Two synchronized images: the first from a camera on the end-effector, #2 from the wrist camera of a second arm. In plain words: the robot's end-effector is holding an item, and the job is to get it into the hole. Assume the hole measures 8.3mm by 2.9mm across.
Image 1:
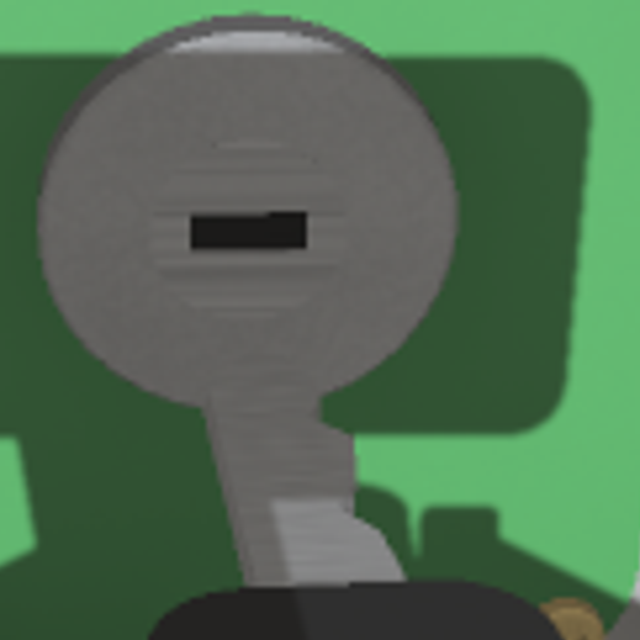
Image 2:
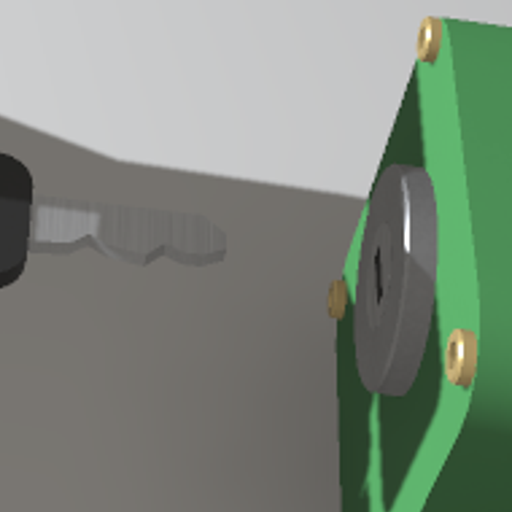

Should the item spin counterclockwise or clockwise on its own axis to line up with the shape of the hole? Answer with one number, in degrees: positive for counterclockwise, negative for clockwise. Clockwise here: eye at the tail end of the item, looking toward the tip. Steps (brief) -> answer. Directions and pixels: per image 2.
Across its tip, its midline runs from (224, 240) to (225, 254)
Matched to the hole, that would run from (224, 240) to (225, 254)
So it's rolled about 0°
=> 0

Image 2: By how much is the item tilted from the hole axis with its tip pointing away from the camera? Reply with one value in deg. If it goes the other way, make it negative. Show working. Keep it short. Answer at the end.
If it were straight, the item would be seen about 84° from end-on
It's seen about 82° from end-on
Its tail end leans 84 - 82 = 2° towards the camera, so its tip points away from the camera
=> 2

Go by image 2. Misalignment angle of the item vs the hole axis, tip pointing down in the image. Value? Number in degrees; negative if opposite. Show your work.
Tip at (224, 247)
20 mm back along its center line: (74, 229)
If it were straight, that would be at (74, 222)
The difference has a component of 6.3 px down in the image
At about 7.52 px/mm, that's 6.3 / 7.52 = 0.8 mm
Its tail end leans asin(0.8 / 20) = 2° that way, so its tip points up in the image
=> -2
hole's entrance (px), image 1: (248, 231)
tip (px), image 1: (262, 372)
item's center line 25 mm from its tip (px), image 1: (331, 601)
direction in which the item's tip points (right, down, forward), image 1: [-0.08, -0.43, 0.90]
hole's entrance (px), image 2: (378, 275)
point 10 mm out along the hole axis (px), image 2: (300, 262)
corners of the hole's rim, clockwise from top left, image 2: (379, 243), (382, 294), (377, 308), (374, 257)
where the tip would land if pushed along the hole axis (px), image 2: (377, 272)
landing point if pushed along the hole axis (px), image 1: (237, 236)
